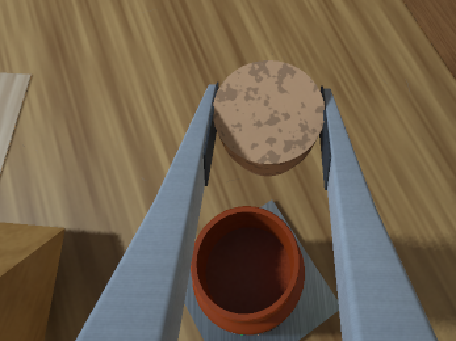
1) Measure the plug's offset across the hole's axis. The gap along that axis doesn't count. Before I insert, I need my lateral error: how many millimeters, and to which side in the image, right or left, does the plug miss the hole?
6.6 mm, right
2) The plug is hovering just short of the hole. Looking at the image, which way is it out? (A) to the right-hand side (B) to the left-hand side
A
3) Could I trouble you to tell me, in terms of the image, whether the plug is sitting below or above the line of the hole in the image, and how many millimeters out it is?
Above, 37.5 mm
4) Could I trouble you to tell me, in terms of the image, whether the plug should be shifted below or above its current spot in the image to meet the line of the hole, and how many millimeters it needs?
Below, 37.5 mm
